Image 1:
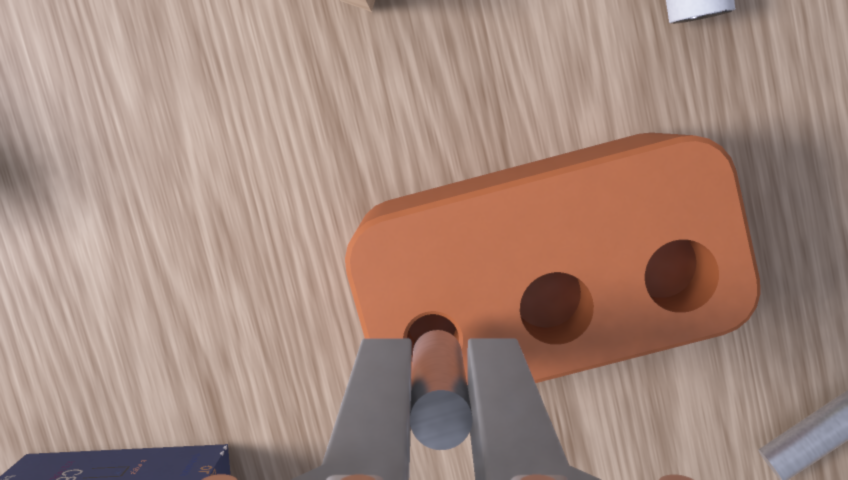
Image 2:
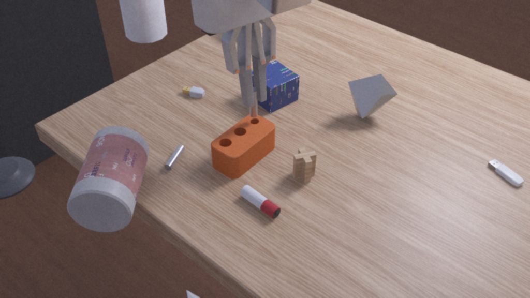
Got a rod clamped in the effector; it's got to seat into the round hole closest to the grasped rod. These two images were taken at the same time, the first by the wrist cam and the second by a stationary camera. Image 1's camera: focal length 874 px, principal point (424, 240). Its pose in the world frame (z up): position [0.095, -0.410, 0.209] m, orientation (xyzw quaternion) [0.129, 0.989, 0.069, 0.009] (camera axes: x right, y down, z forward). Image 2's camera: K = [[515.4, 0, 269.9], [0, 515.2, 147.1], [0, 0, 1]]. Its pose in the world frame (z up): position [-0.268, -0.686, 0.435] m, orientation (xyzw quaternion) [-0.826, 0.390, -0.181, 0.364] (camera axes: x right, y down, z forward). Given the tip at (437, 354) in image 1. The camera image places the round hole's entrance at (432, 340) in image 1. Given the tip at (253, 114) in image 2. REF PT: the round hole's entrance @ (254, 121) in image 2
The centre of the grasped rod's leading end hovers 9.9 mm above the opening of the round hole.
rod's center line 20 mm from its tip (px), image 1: (439, 385)
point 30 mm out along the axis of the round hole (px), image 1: (434, 385)
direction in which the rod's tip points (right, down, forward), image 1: [0.00, -0.14, 0.99]
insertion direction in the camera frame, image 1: [0.00, -0.14, 0.99]
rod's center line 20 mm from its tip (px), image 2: (253, 101)
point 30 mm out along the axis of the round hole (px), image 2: (254, 101)
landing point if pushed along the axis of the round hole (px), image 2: (253, 121)
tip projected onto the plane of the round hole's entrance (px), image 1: (436, 341)
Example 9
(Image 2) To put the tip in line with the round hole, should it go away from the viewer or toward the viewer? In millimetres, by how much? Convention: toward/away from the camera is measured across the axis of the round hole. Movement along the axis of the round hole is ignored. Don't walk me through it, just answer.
away, 0.4 mm
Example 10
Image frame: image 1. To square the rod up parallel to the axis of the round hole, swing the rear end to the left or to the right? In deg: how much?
0 degrees
